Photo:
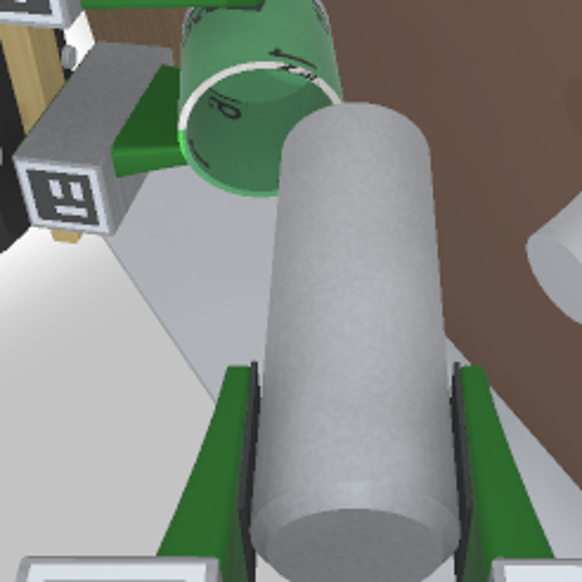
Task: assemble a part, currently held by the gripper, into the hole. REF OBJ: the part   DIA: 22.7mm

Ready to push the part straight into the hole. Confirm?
No. Swing the part's rear end 7° to the right and 4° nearer to the camera, pivoting on its tip. Shift the part 13.9 mm to the left. Then slide it straight in.
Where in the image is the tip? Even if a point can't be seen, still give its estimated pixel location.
(355, 151)
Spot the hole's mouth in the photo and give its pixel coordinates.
(263, 132)
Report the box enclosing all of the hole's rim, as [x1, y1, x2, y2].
[186, 68, 339, 191]
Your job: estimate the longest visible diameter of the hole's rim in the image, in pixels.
154
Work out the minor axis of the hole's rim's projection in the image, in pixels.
122
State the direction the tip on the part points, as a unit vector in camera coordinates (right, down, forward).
[0.01, -0.64, 0.76]
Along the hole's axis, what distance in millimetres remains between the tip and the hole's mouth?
7.9 mm
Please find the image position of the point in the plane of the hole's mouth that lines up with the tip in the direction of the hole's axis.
(350, 121)
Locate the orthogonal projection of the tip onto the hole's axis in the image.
(265, 163)
